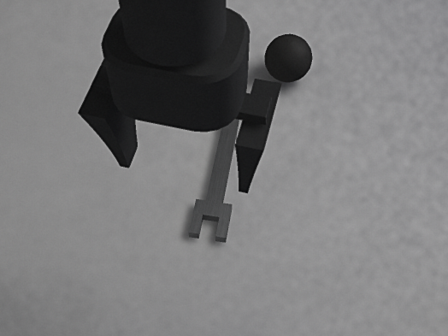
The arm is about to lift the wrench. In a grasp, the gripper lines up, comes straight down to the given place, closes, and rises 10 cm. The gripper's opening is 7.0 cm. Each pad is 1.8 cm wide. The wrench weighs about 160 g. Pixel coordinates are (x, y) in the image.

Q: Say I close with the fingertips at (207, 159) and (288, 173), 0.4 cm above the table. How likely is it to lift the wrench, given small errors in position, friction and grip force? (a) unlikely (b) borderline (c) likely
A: c
